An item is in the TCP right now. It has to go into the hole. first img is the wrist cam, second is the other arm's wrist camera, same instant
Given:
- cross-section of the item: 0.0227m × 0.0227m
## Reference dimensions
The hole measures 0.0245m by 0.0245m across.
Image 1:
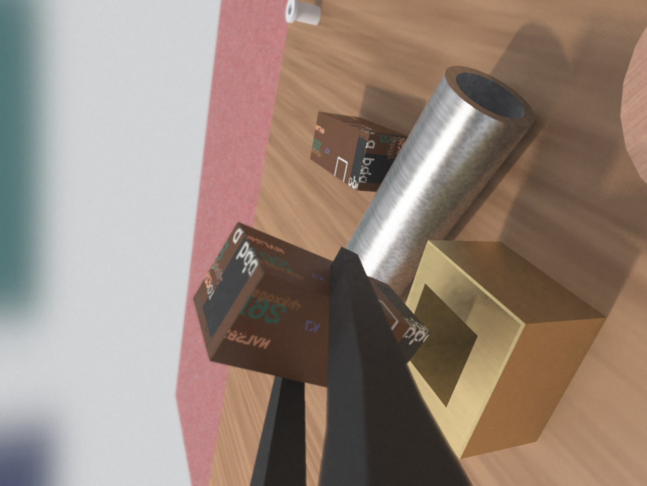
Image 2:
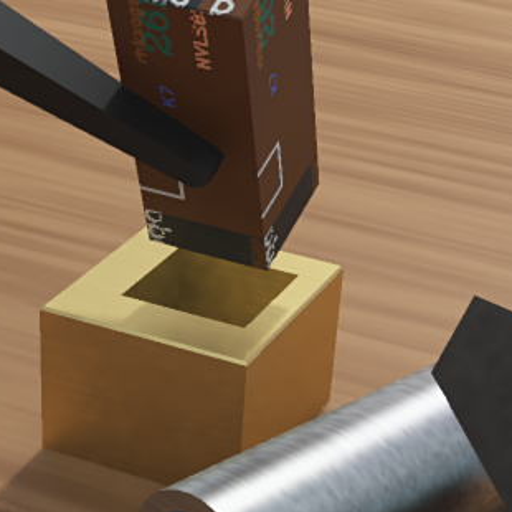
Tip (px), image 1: (385, 339)
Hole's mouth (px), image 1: (435, 343)
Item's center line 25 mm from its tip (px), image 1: (314, 316)
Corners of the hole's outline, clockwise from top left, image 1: (425, 283), (477, 336), (446, 407), (401, 349)
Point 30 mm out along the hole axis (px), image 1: (341, 352)
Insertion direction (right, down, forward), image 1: [0.90, 0.01, 0.43]
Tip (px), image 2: (235, 213)
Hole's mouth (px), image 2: (211, 285)
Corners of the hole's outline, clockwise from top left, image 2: (120, 295), (181, 245), (299, 275), (244, 328)
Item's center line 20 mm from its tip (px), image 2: (224, 122)
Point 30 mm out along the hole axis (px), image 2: (220, 123)
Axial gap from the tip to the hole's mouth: 14.6 mm
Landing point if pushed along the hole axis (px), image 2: (230, 289)
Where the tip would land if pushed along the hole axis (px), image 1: (427, 335)
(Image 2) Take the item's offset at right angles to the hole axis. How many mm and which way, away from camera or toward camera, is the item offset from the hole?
1.3 mm toward the camera.
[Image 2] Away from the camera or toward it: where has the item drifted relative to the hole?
Toward it
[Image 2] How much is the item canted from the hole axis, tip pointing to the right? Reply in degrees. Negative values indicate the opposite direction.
8
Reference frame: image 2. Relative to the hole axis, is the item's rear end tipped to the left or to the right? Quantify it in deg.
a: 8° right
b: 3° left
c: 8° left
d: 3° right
c
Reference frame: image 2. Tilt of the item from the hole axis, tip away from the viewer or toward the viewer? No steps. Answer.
Away
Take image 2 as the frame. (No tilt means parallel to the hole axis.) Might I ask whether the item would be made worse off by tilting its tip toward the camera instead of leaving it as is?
No
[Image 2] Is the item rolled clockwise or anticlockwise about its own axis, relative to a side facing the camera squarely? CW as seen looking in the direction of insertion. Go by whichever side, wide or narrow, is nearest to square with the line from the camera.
Clockwise
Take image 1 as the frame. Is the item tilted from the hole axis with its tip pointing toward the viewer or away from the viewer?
Away
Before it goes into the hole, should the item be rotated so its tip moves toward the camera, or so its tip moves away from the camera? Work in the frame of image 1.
It should be rotated so its tip moves toward the camera.
